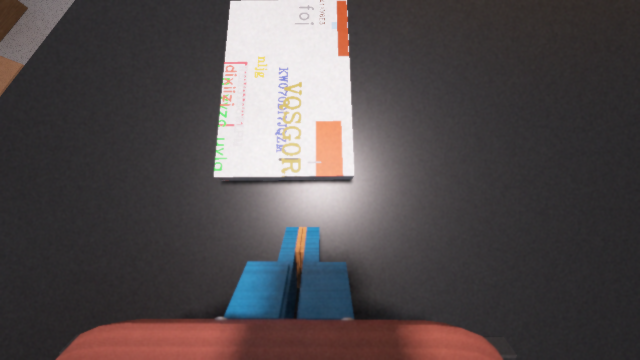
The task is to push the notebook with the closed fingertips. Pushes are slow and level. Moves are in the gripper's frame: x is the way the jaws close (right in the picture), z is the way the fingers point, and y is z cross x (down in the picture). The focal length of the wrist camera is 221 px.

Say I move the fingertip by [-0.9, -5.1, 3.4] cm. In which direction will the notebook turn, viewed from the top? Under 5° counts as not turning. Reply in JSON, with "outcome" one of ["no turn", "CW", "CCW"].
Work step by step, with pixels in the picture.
The push goes from [303, 244] to [291, 141].
In the picture, it goes mostly up.
The center of mass is at [287, 85].
The push's line passes through the center of mass.
Pushing up, through the center of mass, slides it with almost no turn.
Answer: {"outcome": "no turn"}
